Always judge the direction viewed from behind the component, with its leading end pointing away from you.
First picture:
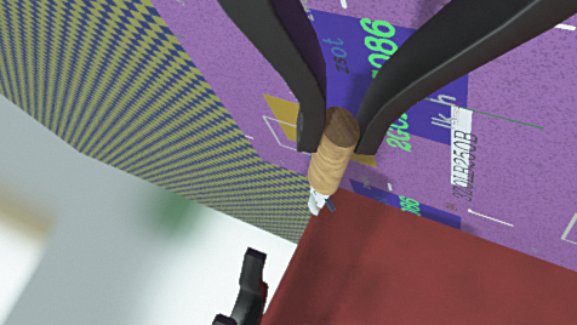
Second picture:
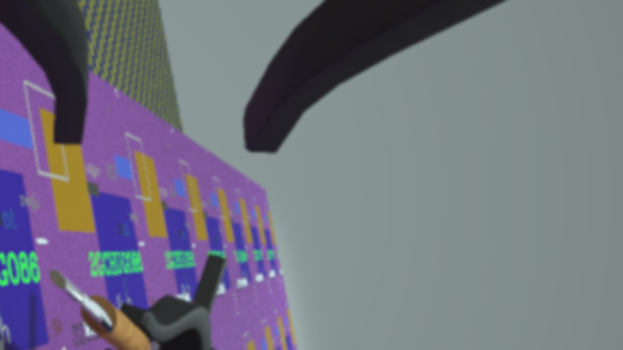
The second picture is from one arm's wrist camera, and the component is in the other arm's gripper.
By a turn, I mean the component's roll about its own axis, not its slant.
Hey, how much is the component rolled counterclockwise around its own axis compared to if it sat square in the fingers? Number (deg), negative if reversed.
29
